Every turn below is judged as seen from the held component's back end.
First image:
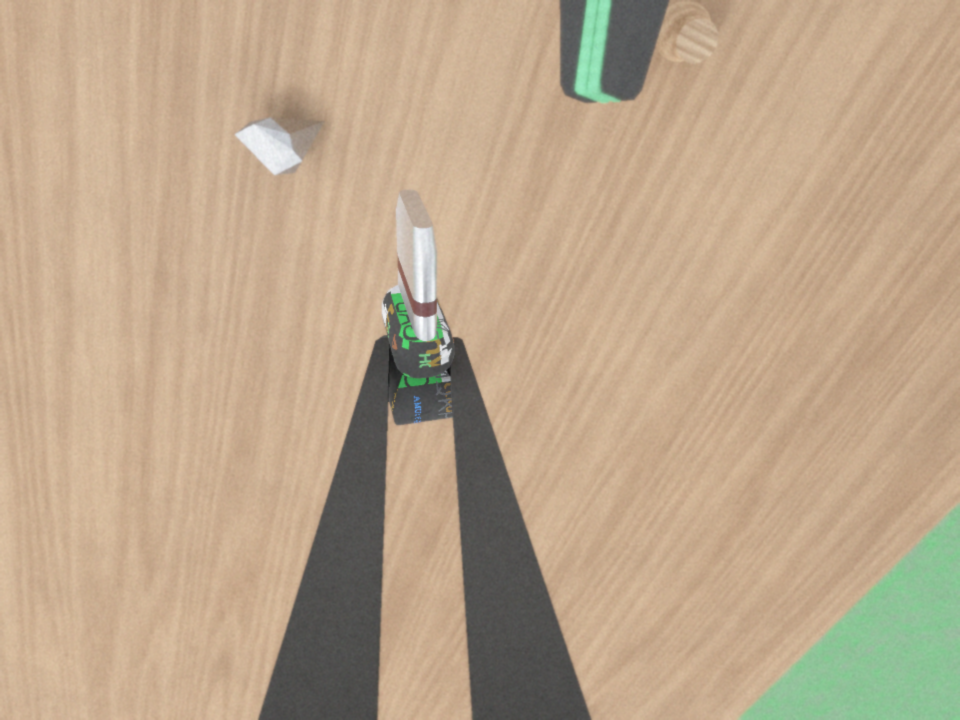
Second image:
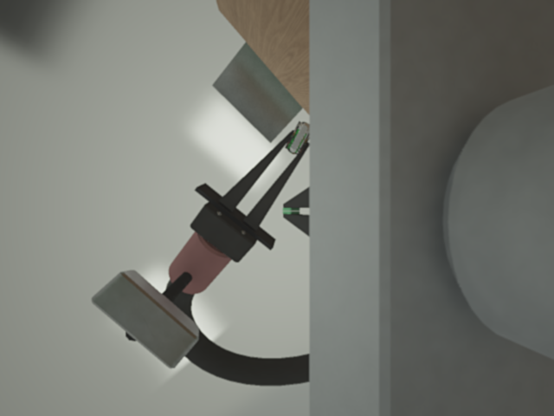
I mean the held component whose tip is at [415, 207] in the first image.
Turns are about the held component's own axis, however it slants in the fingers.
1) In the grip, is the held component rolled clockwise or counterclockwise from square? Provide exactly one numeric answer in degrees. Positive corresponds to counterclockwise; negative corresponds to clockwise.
-11
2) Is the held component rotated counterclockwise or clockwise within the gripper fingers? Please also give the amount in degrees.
11 degrees clockwise
